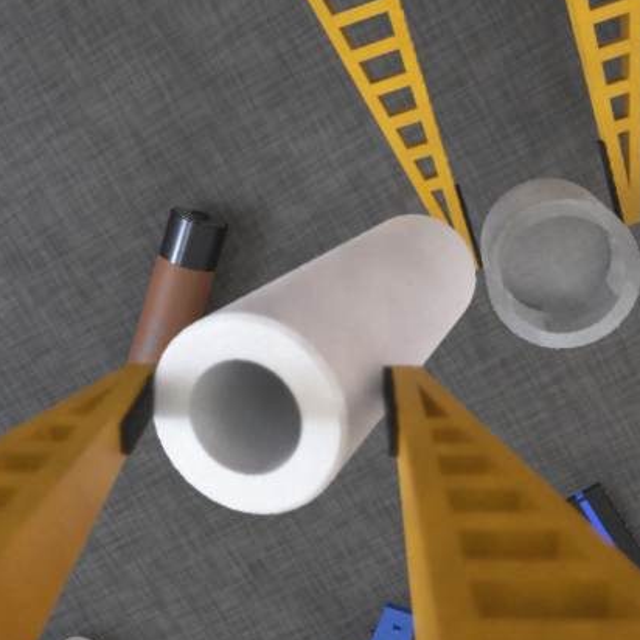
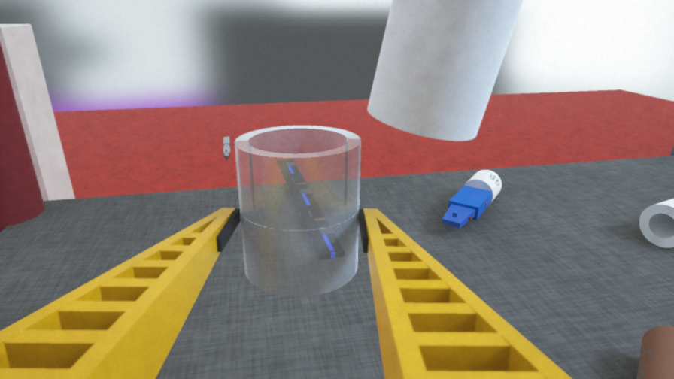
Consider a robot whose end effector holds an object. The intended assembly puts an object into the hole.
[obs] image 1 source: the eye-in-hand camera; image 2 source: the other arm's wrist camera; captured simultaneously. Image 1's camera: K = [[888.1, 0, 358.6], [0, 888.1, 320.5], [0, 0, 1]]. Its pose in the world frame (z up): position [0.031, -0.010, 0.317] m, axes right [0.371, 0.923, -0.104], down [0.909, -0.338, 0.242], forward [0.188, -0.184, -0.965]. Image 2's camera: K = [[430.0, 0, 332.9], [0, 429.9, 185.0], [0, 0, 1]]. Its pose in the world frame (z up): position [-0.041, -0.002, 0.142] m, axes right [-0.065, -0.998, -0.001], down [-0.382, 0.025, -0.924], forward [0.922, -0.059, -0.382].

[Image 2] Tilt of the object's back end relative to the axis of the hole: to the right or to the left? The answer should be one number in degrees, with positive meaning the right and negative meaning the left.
11
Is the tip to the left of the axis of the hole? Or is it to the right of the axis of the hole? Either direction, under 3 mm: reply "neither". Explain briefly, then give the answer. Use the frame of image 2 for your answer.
Tip at (421, 120), hole at (298, 139)
Gap along the axis ≈ 8.3 mm
Pushed straight in, it lands at (418, 151)
Its miss has a component of 120.4 px to the right
Scale that way ≈ 3.63 px/mm
Offset = 120.4 / 3.63 = 33.2 mm
Answer: right
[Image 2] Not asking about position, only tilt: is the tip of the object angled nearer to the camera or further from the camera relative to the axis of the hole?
further
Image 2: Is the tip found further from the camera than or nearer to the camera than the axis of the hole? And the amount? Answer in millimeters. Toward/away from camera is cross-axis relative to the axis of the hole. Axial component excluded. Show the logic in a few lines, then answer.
Image 2: tip at (421, 120), hole at (298, 139)
Image 1: tip at (415, 275), hole at (563, 275)
Let g be the gap along the axis, d the offset away from image 2's camera, and s the offset to the right in image 2
s ≈ 33.1 mm
In image 2 it looks 4.4 mm out along the axis: 0.97 g + 0.25 d - 0.03 s = 4.4
In image 1 it looks -16.1 mm out along the axis: 0.25 g + 0.93 d - 0.26 s = -16.1
Solving: g = 8.2 mm, d = -10.3 mm
Answer: 10.3 mm nearer
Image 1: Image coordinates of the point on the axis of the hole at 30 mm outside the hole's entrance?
(581, 308)
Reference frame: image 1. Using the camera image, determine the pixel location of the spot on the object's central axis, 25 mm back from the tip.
(386, 299)
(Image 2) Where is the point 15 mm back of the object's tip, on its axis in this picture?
(438, 61)
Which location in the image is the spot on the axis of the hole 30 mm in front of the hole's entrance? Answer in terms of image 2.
(295, 29)
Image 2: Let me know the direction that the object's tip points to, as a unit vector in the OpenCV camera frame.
[-0.19, 0.89, 0.42]
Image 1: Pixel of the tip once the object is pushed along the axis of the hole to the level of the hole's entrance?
(416, 267)
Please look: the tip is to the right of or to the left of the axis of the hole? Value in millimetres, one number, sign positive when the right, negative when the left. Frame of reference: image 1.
-34.7
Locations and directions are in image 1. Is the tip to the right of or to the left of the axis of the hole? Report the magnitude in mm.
34.7 mm left
